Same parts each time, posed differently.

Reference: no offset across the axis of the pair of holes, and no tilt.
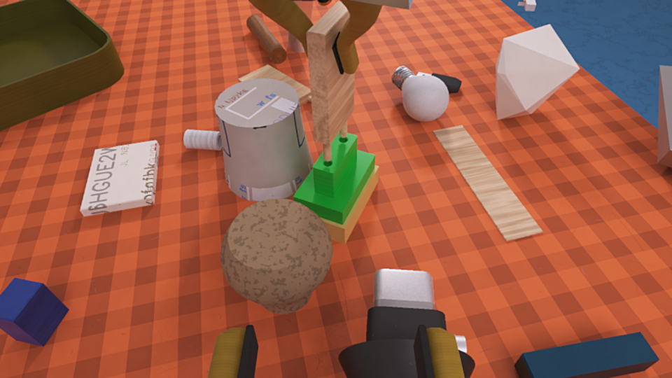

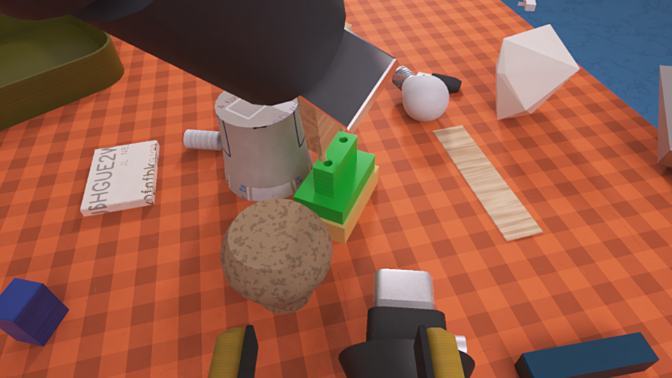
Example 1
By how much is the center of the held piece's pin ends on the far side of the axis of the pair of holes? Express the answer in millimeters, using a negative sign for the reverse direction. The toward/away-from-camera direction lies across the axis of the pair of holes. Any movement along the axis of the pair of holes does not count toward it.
-1.2
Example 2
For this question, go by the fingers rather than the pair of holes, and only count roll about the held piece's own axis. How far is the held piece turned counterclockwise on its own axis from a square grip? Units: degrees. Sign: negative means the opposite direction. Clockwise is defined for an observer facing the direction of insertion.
+11
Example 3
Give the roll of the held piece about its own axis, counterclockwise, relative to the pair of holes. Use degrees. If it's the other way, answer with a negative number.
-6
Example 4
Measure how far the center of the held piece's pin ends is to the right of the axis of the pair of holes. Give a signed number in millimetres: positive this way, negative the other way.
-1.8
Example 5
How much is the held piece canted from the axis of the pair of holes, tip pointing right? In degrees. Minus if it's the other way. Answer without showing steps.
+2
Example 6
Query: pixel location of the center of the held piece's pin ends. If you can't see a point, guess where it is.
x=332, y=143
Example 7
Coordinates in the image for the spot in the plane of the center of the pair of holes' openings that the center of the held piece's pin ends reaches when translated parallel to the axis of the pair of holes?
x=332, y=152

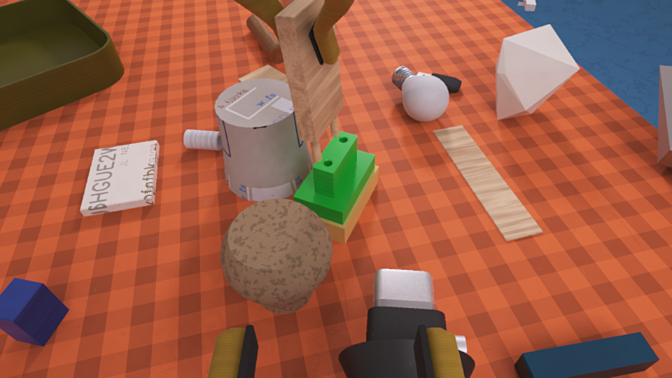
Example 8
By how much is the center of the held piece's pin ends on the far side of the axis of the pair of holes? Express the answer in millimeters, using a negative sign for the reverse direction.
-12.9
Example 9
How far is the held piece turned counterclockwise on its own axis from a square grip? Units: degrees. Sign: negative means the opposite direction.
0
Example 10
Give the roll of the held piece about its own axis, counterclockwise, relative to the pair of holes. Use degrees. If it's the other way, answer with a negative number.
0
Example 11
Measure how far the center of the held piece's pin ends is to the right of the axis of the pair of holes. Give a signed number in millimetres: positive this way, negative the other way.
-4.8
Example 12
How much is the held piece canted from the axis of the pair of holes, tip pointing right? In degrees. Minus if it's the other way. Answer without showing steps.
+5
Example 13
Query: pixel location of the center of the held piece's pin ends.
x=326, y=147
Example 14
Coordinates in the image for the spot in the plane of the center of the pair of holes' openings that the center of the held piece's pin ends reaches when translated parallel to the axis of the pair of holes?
x=327, y=166

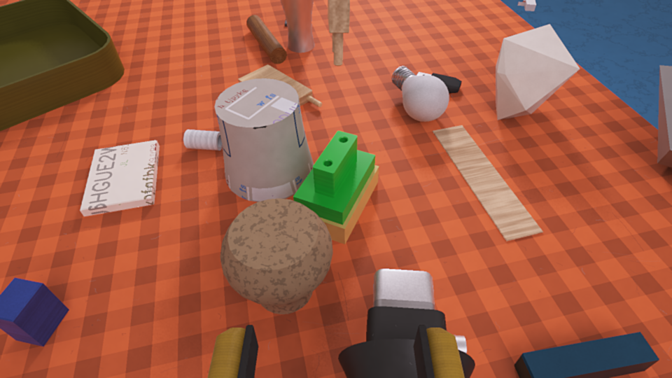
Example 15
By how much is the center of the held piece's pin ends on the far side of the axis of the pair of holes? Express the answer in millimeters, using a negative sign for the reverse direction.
+6.9
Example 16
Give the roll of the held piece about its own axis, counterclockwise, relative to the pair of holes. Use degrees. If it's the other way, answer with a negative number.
+26
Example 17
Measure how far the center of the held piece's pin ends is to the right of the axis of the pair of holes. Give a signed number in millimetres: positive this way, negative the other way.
+1.9
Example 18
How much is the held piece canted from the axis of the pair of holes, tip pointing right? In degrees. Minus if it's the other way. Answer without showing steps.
-2
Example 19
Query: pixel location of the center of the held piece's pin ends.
x=337, y=58
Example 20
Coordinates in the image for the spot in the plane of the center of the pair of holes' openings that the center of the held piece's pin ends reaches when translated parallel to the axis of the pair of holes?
x=338, y=142

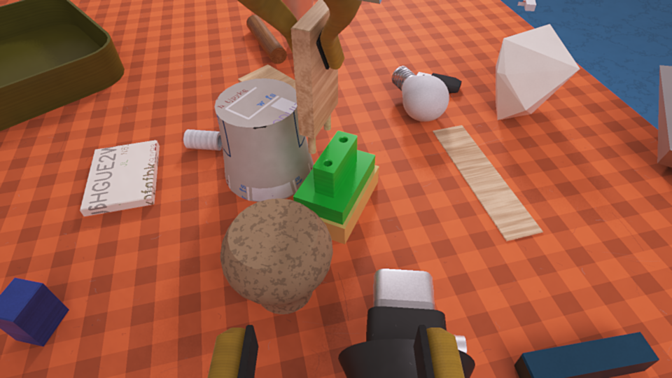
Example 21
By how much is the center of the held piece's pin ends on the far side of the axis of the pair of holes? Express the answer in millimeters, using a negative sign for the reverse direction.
+6.9
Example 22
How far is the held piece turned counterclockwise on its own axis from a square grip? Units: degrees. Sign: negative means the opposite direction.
+4
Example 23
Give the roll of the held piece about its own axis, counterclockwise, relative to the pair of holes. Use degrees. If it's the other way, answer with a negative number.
+2
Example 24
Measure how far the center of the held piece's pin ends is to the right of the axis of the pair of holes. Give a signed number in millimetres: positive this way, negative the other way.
-8.8
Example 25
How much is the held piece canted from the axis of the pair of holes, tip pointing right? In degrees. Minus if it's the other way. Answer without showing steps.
-1
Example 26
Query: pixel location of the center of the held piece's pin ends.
x=320, y=140
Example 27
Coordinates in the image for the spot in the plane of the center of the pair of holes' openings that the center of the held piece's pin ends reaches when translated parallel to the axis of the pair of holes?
x=320, y=143

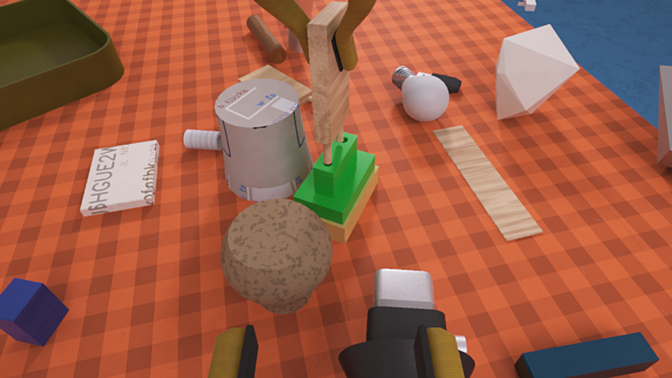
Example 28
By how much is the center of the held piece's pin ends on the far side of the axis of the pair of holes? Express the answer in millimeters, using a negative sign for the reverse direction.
-3.9
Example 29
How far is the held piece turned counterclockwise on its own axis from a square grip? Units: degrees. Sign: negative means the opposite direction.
+7
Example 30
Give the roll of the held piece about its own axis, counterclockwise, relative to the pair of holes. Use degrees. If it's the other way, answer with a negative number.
+7
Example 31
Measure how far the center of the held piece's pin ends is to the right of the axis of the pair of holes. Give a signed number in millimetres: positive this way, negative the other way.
-1.0
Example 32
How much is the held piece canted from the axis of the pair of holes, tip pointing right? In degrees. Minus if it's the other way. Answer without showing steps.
0
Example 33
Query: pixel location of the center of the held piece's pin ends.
x=334, y=151
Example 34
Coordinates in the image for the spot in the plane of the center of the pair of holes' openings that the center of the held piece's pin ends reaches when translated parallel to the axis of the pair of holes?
x=334, y=155

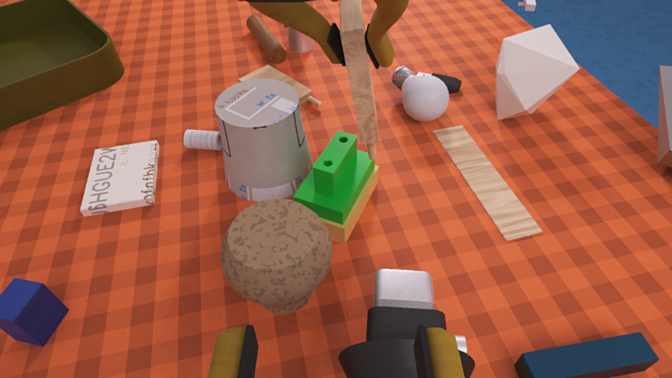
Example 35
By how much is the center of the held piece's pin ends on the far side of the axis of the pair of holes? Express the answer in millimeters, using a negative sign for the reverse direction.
-8.0
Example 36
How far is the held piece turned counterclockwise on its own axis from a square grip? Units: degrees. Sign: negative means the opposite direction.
+24
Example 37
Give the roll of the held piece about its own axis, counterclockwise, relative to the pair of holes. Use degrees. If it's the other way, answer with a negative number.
+24
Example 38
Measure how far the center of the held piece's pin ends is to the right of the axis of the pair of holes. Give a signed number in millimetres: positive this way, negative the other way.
+20.0
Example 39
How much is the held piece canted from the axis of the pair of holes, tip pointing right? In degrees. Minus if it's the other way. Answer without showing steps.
+9
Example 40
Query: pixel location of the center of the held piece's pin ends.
x=372, y=143
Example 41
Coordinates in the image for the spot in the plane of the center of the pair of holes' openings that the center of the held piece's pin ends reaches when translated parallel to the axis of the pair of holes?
x=371, y=160
